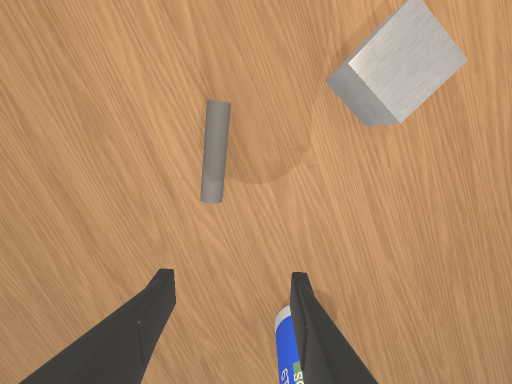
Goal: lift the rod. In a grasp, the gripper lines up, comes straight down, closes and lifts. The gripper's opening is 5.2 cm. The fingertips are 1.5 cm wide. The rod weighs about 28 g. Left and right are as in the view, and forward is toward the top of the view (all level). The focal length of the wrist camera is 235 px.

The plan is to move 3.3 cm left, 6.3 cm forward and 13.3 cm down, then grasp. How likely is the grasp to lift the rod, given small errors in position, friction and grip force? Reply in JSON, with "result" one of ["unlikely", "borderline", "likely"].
{"result": "likely"}
